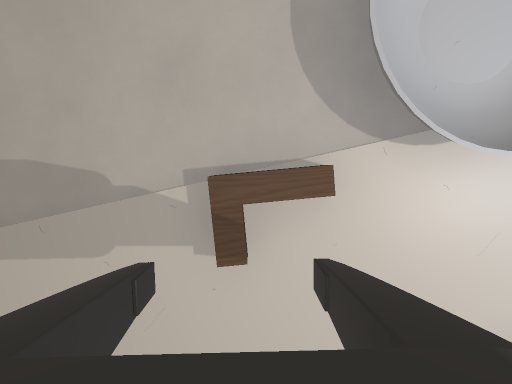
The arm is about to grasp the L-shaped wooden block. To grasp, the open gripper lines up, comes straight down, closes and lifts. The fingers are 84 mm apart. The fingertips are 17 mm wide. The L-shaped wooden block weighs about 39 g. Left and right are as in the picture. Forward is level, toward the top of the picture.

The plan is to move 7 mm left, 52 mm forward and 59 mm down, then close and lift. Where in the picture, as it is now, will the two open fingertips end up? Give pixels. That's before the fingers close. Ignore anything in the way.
(169, 175) and (288, 173)

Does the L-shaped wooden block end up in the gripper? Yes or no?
No
